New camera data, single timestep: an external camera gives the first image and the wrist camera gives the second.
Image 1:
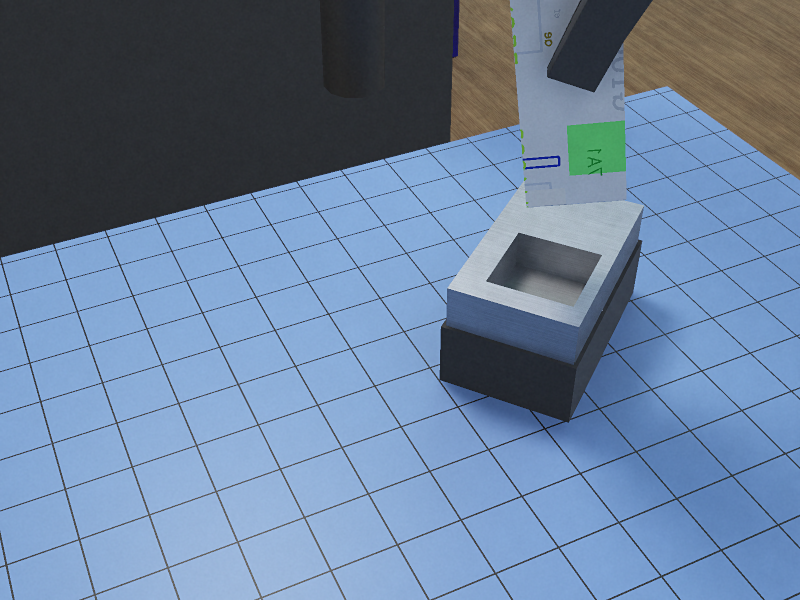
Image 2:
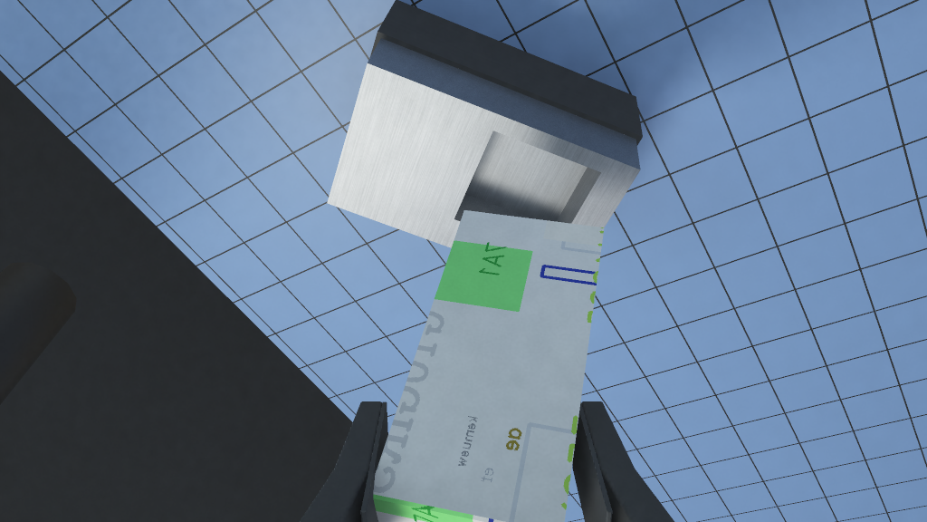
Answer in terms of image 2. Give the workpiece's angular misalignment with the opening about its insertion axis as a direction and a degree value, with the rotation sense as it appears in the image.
anticlockwise 21 deg
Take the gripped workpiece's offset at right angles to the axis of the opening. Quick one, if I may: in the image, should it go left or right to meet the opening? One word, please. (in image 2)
left
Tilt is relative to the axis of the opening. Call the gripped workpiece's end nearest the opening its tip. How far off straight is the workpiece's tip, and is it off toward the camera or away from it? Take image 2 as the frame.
8°, toward the camera
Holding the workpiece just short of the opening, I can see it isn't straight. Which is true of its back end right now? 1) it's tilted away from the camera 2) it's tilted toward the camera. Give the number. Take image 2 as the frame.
1
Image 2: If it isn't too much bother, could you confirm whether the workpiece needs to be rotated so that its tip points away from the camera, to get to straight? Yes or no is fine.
Yes
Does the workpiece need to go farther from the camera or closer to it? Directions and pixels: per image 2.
Farther from the camera, by 8 mm.
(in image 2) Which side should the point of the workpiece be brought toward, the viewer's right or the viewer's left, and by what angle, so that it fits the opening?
The viewer's left, 6°
